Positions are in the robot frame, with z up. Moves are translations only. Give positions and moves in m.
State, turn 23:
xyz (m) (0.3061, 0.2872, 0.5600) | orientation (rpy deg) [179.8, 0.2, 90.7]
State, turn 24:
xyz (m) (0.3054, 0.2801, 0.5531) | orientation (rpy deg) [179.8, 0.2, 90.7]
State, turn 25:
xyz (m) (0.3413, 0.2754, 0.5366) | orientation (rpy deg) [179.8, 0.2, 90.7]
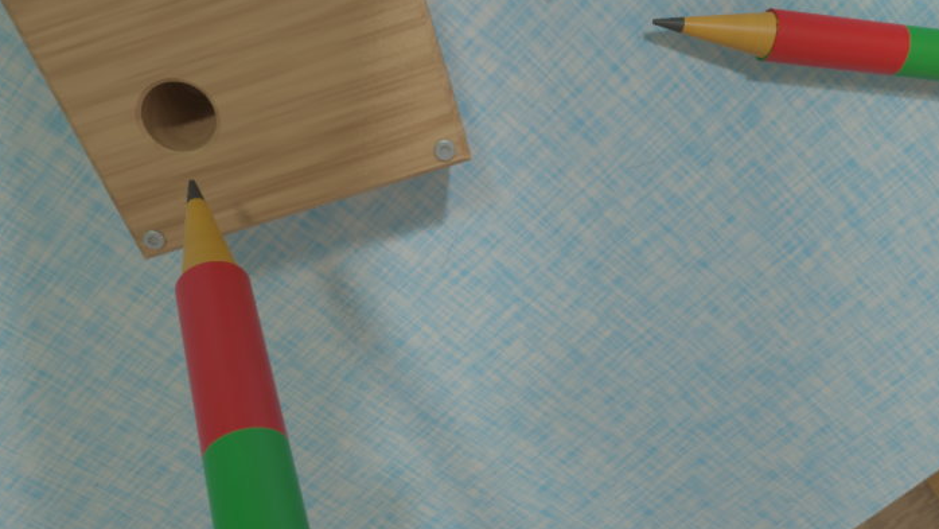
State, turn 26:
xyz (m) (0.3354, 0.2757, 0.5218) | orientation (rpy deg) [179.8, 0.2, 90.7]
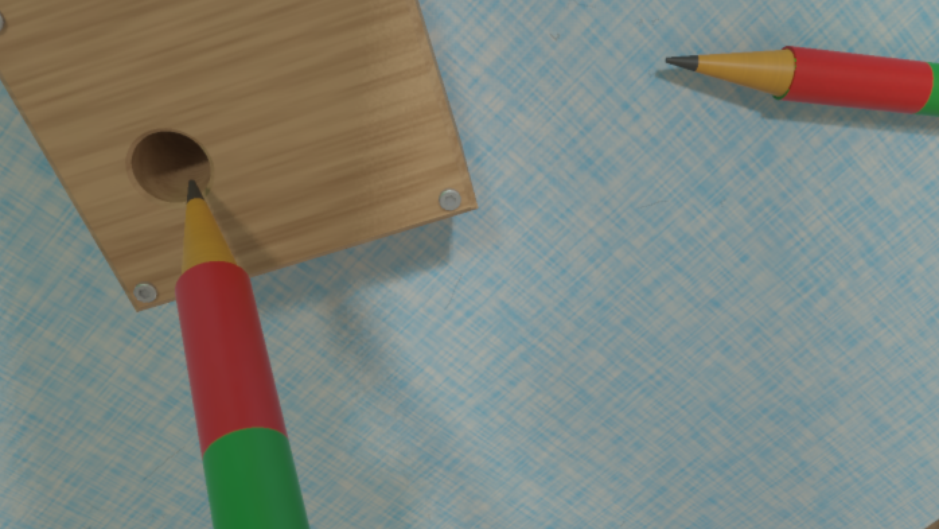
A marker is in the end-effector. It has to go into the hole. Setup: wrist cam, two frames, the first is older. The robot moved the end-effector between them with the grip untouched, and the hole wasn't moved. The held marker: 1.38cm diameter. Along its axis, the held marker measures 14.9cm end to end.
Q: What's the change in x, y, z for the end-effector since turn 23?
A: (0.0293, -0.0115, -0.0382)

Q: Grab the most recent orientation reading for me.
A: [179.8, 0.2, 90.7]

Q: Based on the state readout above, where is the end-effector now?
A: (0.3354, 0.2757, 0.5218)

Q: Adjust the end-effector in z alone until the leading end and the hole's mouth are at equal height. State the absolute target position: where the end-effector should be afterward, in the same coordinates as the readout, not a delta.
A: (0.3354, 0.2757, 0.5167)
